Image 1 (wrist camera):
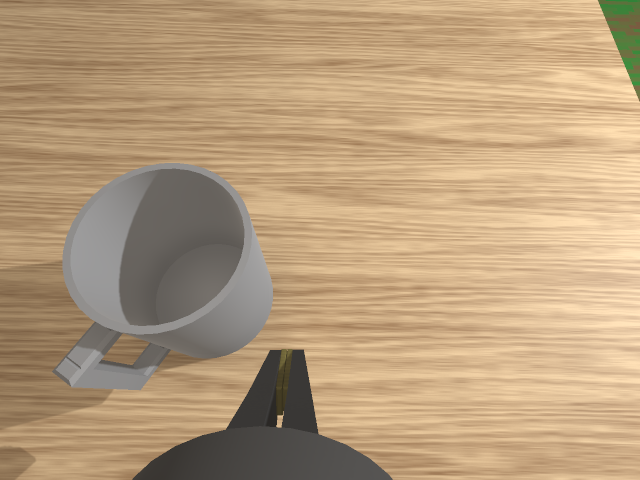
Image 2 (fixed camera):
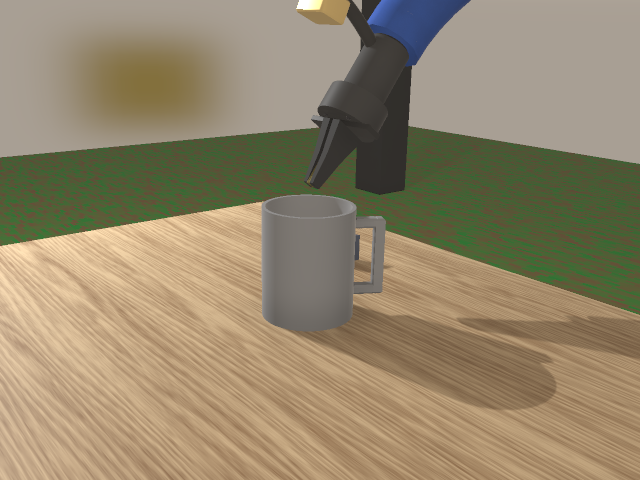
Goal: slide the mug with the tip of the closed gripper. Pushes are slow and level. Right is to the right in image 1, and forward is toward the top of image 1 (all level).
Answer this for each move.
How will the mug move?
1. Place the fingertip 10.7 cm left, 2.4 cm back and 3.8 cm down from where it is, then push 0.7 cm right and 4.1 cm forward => It slides, and turns clockwise by about 10° (seen from above).
